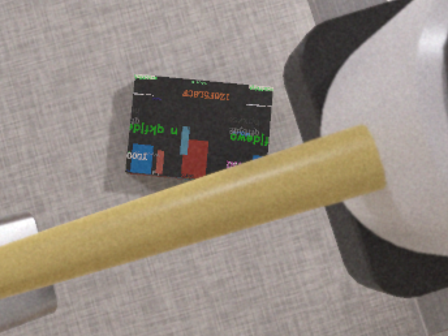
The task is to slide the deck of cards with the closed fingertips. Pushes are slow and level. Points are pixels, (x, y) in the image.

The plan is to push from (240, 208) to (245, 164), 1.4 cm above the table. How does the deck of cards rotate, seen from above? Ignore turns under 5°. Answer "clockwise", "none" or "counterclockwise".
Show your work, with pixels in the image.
In the image, it goes mostly up.
The center of mass is at (198, 131).
The push's line passes right of the center of mass.
Pushing up, right of the center of mass, turns it counterclockwise.
Answer: counterclockwise
